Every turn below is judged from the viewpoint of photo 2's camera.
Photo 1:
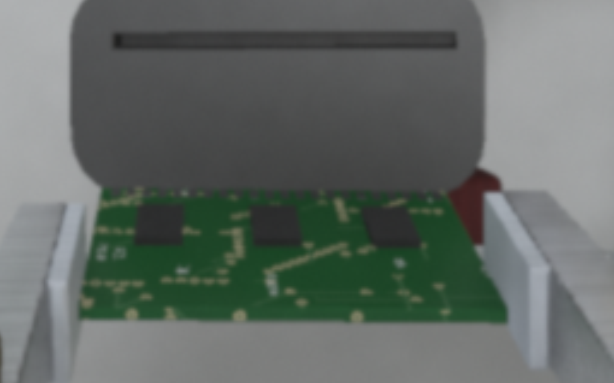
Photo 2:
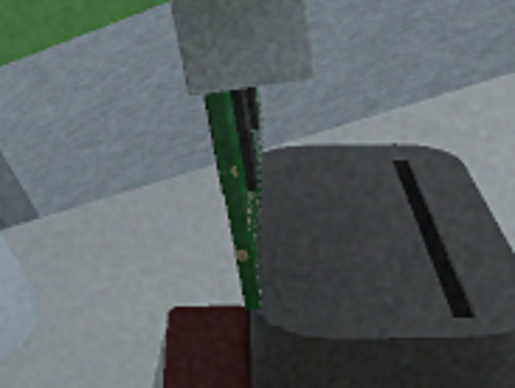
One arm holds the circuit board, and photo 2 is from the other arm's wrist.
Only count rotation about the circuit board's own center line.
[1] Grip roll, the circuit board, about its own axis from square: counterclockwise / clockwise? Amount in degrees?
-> 2° clockwise
